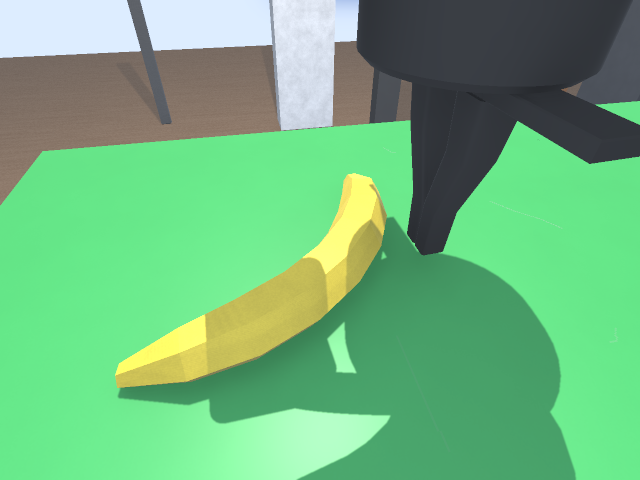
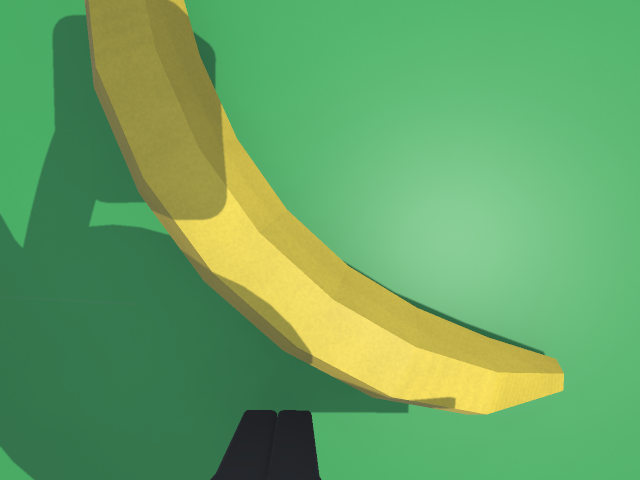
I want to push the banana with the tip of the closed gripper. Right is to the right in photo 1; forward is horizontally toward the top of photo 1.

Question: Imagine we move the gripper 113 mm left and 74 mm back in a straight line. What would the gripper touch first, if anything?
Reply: The banana
